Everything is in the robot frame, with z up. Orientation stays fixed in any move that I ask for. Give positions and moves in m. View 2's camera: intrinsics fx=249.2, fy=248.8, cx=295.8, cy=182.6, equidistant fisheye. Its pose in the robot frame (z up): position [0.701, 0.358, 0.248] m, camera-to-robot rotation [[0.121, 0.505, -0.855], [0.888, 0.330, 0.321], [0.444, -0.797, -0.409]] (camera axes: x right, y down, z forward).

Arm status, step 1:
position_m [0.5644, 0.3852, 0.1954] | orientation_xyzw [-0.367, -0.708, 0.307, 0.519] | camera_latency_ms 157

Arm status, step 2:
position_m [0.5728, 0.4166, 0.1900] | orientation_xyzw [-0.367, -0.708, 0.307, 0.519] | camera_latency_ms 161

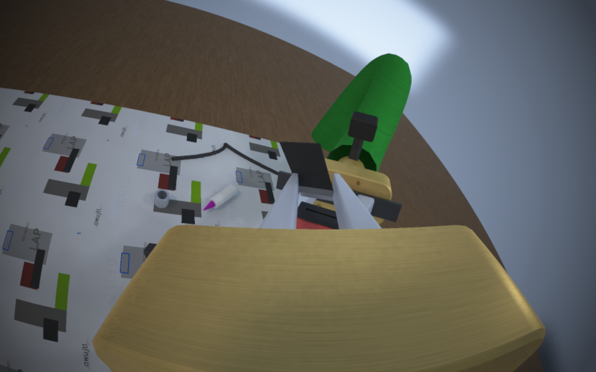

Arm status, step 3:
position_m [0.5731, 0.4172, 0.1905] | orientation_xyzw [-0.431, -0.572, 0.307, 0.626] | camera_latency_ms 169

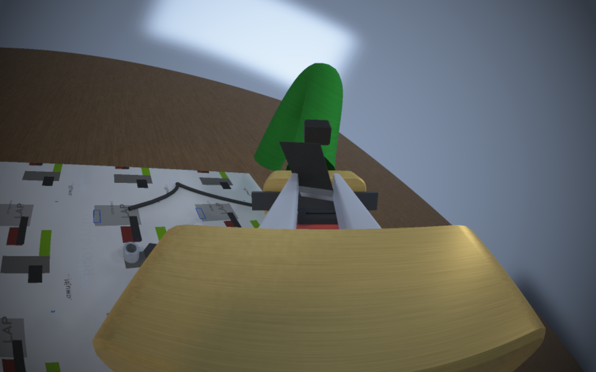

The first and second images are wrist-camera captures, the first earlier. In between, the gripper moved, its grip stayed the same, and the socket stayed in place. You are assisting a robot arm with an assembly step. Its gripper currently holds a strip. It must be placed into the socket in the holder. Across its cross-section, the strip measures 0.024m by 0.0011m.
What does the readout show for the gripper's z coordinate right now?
0.1905
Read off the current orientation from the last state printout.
[-0.431, -0.572, 0.307, 0.626]
